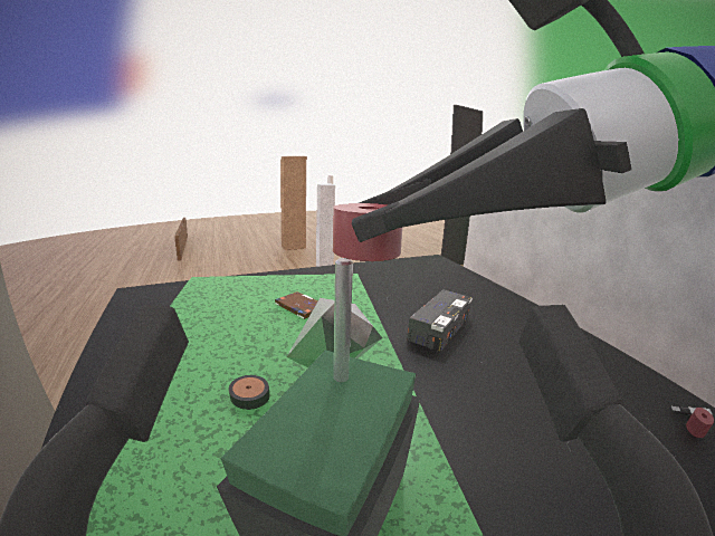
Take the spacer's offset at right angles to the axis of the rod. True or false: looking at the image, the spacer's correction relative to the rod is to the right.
False
